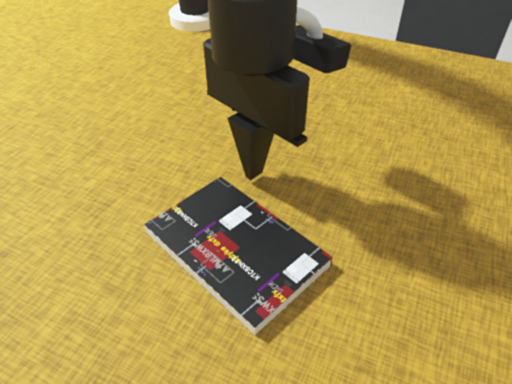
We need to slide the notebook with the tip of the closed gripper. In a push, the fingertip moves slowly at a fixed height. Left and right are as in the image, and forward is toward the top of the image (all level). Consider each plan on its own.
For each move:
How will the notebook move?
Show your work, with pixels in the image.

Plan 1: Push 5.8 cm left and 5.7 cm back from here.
Center of mass: [235, 244]
Path: [254, 175] to [195, 214]
Looking along the push, its line passes 5.6 cm right of the center of mass.
Pushing on the right turns it counterclockwise.
Answer: It slides, and turns counterclockwise by about 30° (seen from above).

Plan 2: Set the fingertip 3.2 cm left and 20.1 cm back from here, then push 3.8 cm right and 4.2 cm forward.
Center of mass: [235, 244]
Path: [210, 354] to [260, 305]
Looking along the push, its line passes 6.0 cm right of the center of mass.
Pushing on the right turns it counterclockwise.
Answer: It slides, and turns counterclockwise by about 15° (seen from above).

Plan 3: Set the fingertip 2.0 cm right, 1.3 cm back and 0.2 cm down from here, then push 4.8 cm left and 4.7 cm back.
Center of mass: [235, 244]
Path: [272, 184] to [225, 217]
Looking along the push, its line passes 3.3 cm right of the center of mass.
Pushing on the right turns it counterclockwise.
Answer: It slides, and turns counterclockwise by about 20° (seen from above).

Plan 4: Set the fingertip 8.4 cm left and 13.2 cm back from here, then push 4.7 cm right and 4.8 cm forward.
Center of mass: [235, 244]
Path: [156, 277] to [214, 234]
Looking along the push, its line passes 2.3 cm left of the center of mass.
Pushing on the left turns it clockwise.
Answer: It slides, and turns clockwise by about 20° (seen from above).

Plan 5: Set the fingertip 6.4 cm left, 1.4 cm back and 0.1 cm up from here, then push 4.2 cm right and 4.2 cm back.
Center of mass: [235, 244]
Path: [193, 184] to [230, 212]
Looking along the push, its line passes 2.4 cm left of the center of mass.
Pushing on the left turns it clockwise.
Answer: It slides, and turns clockwise by about 5° (seen from above).
